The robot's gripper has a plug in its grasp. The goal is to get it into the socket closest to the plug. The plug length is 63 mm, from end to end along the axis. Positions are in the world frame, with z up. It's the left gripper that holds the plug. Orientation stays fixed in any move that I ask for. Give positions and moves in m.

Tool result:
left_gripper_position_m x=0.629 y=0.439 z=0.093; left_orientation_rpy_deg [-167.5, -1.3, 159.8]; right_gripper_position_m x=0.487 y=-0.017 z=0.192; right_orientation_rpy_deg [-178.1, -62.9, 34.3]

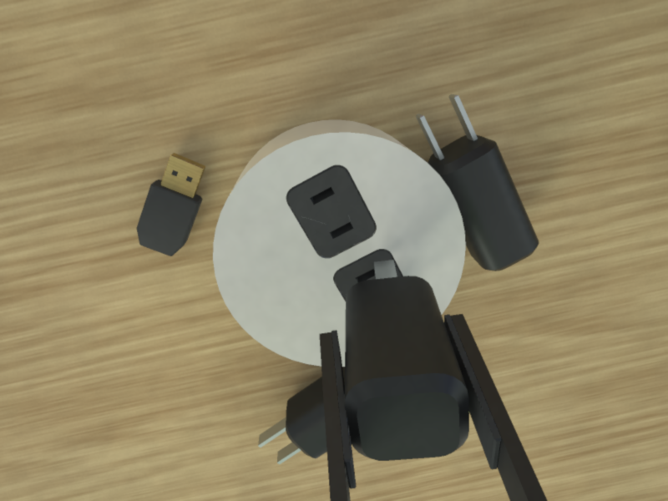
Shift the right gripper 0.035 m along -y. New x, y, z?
x=0.487 y=-0.052 z=0.192
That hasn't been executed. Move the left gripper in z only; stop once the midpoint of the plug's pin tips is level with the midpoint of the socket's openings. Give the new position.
x=0.629 y=0.439 z=0.091
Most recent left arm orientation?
[-167.5, -1.3, 159.8]
